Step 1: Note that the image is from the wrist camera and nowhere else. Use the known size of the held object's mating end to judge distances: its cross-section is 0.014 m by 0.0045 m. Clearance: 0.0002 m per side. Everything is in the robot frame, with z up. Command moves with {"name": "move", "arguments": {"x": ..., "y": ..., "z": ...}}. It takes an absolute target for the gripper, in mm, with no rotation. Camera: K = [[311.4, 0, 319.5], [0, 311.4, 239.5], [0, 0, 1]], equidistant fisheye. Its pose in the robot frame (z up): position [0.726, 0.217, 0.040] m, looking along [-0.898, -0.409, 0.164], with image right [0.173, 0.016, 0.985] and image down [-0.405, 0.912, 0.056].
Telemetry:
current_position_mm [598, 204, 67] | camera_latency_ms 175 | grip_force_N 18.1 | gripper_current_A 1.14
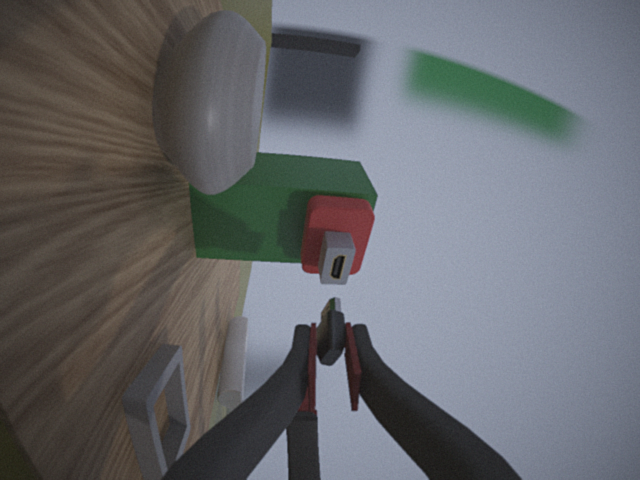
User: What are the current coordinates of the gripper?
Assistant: [598, 204, 67]
